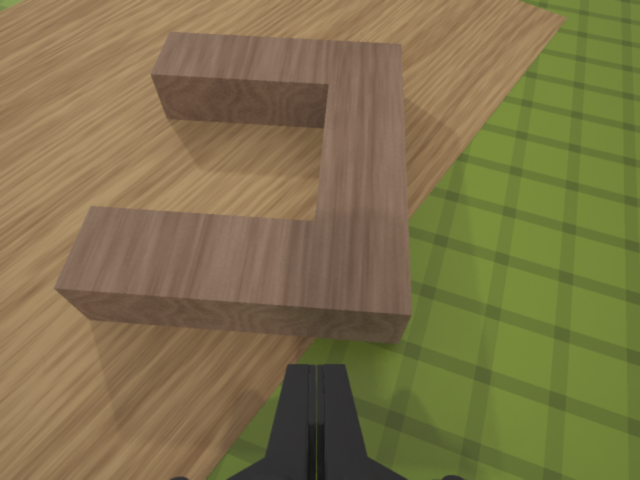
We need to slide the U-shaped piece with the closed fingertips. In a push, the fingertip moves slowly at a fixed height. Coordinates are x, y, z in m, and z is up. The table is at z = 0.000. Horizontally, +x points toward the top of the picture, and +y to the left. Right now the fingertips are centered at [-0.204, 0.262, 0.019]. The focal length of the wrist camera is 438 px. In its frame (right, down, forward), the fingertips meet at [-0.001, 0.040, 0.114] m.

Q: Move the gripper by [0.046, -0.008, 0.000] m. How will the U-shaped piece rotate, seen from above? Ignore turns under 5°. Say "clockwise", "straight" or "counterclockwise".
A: counterclockwise

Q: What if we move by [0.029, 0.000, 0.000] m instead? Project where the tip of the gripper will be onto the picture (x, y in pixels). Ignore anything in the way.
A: [316, 292]

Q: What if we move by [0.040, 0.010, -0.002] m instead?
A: [284, 261]

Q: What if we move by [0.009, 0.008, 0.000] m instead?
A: [287, 356]
